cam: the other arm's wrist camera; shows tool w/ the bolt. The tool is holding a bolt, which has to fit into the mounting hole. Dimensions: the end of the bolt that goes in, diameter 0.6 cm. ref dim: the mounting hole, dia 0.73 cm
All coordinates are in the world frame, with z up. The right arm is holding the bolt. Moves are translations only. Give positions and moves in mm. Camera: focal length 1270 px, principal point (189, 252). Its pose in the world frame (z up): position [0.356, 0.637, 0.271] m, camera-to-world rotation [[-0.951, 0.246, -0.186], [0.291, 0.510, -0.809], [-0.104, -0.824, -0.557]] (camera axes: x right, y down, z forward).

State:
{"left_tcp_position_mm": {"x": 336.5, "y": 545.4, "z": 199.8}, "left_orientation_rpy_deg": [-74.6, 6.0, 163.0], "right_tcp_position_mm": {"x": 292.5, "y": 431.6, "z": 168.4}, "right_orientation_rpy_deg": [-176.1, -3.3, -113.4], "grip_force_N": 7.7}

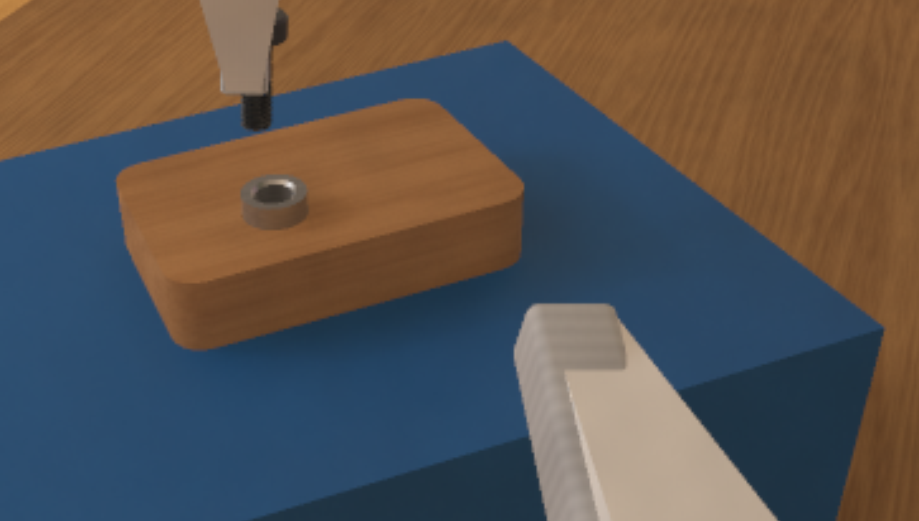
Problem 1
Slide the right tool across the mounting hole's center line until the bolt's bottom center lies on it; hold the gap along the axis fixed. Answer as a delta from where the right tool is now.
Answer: {"x": -0.1, "y": 7.3, "z": 0.0}
